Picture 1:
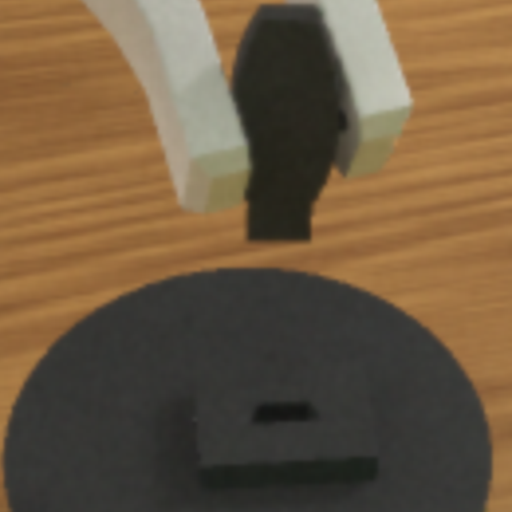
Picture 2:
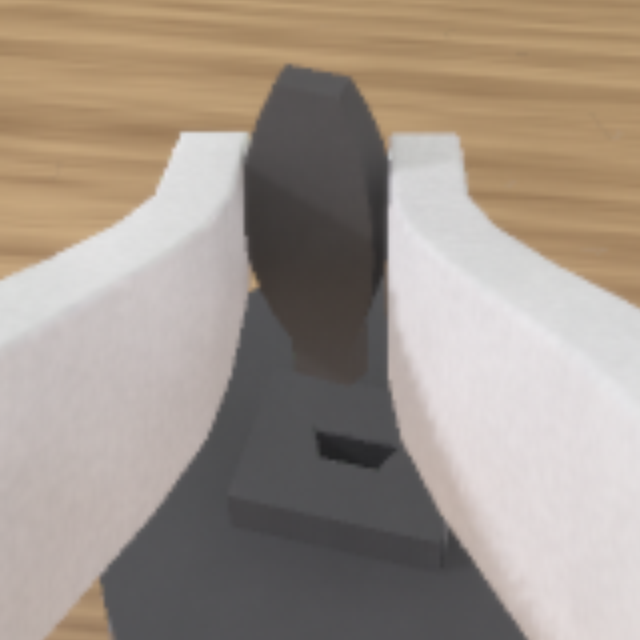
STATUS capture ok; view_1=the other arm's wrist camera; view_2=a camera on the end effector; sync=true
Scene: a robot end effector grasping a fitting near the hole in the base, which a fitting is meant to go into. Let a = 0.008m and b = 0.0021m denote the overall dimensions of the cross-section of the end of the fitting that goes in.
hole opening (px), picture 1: (283, 411)
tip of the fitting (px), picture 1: (278, 236)
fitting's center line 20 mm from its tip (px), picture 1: (283, 118)
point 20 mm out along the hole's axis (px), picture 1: (285, 309)
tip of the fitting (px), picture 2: (326, 371)
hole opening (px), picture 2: (352, 449)
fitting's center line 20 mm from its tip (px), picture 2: (318, 215)
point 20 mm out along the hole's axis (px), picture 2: (349, 327)
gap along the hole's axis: 24.1 mm
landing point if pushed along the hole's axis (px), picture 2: (332, 523)
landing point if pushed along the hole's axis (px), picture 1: (277, 362)
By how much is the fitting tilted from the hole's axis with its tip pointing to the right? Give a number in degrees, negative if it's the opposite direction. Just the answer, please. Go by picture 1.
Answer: -1
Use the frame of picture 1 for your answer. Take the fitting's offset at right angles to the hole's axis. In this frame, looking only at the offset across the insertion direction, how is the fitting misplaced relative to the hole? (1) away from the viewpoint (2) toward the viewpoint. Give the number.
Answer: 1
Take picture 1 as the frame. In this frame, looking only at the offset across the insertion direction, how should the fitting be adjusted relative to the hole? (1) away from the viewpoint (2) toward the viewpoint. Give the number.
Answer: 2
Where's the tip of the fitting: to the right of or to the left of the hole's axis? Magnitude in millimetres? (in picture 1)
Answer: 1.0 mm left
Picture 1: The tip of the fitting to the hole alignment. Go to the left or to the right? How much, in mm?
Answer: 1.0 mm right
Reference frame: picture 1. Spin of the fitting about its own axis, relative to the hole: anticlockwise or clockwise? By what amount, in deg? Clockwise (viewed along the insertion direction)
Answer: 4° clockwise
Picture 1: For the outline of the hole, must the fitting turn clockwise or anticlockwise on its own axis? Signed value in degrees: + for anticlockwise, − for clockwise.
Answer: +4
